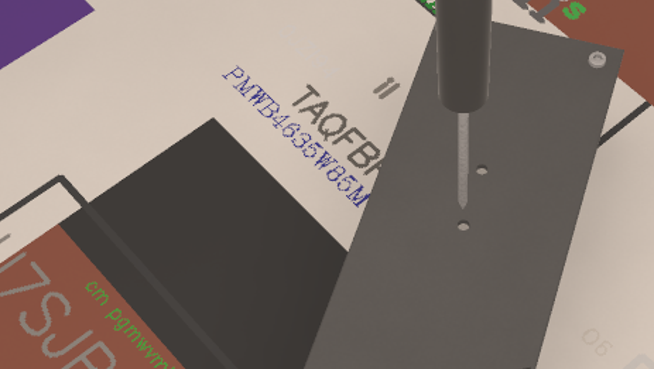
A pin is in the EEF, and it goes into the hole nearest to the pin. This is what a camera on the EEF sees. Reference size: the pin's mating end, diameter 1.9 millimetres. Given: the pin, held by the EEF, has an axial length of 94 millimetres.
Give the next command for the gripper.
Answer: It's lined up and straight, so push it straight in.
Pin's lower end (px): [462, 208]
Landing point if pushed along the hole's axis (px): [462, 224]
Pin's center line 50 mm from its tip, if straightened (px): [462, 35]
